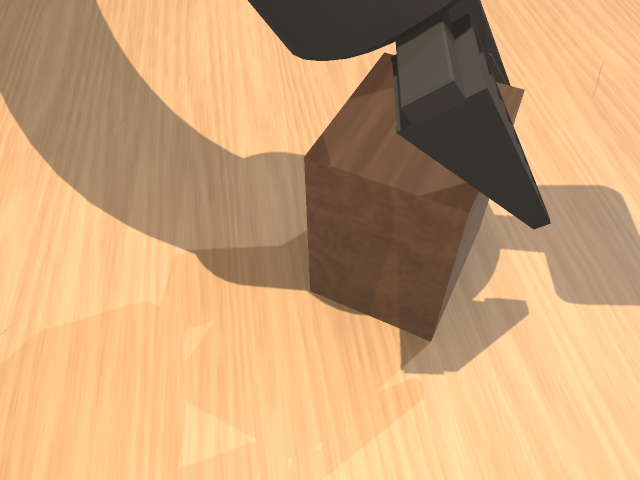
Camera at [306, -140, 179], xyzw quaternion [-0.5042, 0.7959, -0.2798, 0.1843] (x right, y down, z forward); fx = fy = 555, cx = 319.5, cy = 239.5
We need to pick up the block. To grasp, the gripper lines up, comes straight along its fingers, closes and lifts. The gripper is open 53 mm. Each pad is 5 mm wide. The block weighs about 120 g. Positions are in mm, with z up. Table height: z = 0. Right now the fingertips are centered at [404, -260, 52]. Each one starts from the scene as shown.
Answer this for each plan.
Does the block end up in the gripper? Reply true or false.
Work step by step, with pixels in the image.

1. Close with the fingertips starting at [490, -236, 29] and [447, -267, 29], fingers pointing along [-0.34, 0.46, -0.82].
Open fingertips: [343, 91] and [456, 128]
Their height above the table: 29 mm
Way in: clear.
Between the pads: nothing. They close 25 mm to the side of it.
Answer: false

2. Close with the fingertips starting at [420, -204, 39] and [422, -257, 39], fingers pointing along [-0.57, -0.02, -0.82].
Open fingertips: [352, 201] and [477, 152]
Their height above the table: 39 mm
Way in: a finger hits the block at [337, 137].
Answer: false
